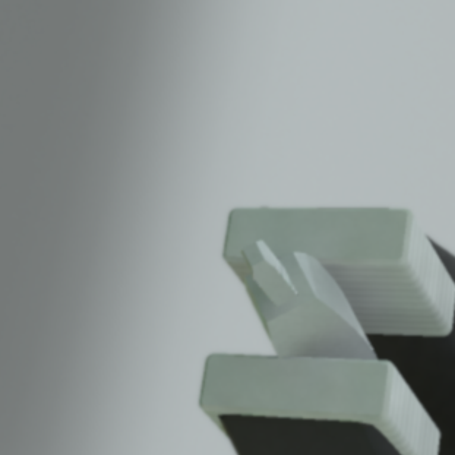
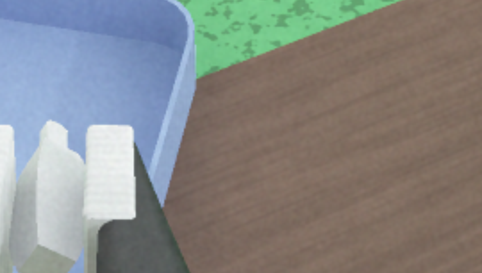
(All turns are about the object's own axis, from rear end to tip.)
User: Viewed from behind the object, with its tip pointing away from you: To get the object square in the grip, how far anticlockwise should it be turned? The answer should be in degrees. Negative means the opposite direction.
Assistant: 31.5

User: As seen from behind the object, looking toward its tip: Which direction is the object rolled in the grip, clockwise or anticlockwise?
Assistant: Clockwise

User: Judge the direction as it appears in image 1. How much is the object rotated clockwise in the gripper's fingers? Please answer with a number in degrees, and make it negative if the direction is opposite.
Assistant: -31.5
